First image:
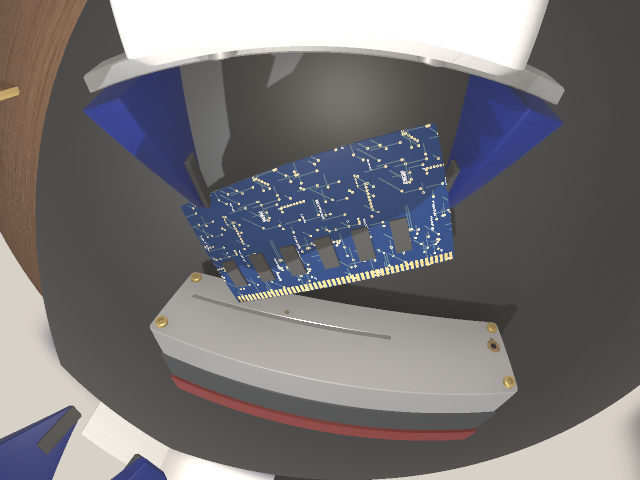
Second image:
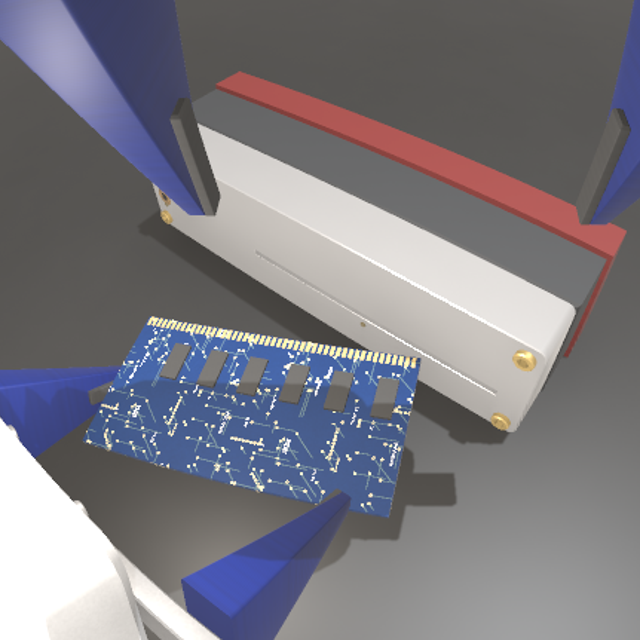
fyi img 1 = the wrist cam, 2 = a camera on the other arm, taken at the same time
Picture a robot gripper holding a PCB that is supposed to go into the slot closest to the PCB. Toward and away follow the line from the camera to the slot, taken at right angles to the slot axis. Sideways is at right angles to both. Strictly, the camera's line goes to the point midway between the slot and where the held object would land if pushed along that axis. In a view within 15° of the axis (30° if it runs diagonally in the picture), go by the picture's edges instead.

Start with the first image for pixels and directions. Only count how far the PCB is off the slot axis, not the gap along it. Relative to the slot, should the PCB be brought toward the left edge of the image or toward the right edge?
It should be brought toward the left edge.

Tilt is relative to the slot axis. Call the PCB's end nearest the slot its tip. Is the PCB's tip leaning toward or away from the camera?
It's leaning toward the camera.

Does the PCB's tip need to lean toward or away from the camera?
It needs to lean away from the camera.

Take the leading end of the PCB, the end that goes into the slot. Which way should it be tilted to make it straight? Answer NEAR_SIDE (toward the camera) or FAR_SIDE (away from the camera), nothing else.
FAR_SIDE

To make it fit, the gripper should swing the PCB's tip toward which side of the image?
Left

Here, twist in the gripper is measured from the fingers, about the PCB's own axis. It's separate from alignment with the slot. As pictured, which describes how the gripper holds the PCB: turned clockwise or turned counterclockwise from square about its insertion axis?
It's held turned clockwise from square.

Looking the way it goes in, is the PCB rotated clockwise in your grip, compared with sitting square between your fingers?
Yes

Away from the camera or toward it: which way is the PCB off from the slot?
away

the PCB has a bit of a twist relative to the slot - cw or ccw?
ccw
